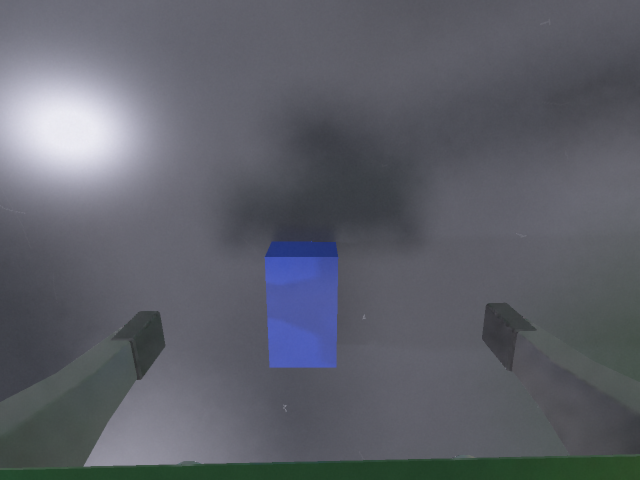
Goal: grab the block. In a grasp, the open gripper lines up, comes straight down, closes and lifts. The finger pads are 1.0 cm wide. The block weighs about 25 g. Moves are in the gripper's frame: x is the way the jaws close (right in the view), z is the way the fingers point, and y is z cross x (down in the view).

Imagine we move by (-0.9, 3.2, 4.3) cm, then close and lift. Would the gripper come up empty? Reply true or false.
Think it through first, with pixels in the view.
Open fingertips: (194, 342) and (414, 337)
Their height above the table: 0.5 cm
Way in: clear.
The fingers overlap it by 1.5 cm from their tips.
Width at the pads: 2.7 cm
Once gripped, the pads press on it head-on.
Weight: about 25 g
Center of mass: (303, 303), 2.2 cm horizontally from the middle of where it's gripped
The pads can hold that.
Answer: false

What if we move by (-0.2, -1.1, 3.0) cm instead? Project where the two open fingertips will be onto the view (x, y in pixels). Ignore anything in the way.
(186, 263) and (446, 257)
